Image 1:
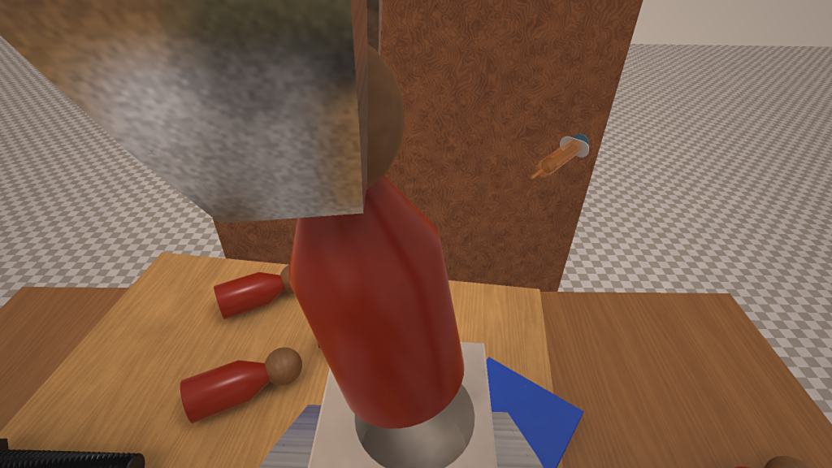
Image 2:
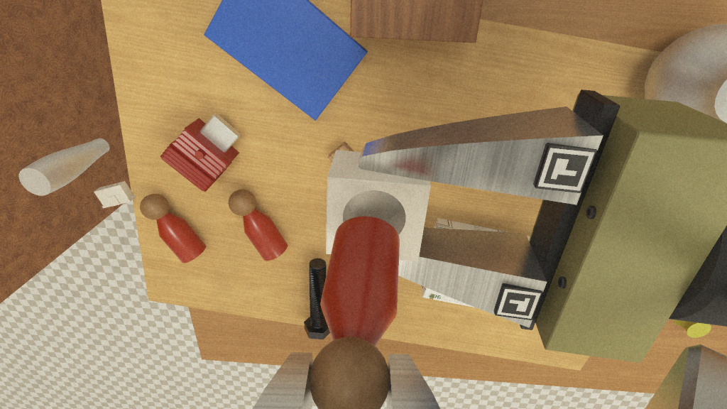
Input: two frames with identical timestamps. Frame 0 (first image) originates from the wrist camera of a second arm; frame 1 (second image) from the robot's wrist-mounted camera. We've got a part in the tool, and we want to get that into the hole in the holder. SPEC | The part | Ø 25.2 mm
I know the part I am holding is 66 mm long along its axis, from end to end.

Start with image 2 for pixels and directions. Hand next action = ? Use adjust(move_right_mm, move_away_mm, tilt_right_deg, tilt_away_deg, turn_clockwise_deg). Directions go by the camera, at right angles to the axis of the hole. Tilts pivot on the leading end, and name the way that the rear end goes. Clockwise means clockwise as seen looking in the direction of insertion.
adjust(2.1, -2.6, 2, -12, 0)
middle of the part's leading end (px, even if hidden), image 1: (403, 371)
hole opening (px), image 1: (414, 412)
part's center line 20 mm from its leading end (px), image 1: (380, 302)
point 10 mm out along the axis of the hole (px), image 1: (415, 386)
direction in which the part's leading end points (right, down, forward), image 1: [0.18, 0.79, 0.58]
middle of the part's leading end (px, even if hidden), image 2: (367, 239)
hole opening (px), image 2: (374, 218)
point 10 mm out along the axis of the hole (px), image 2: (373, 231)
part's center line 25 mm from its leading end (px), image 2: (360, 292)
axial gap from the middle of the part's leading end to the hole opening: 12 mm
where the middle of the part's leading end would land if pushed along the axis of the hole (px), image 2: (368, 223)
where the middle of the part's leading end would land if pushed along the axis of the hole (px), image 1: (403, 403)
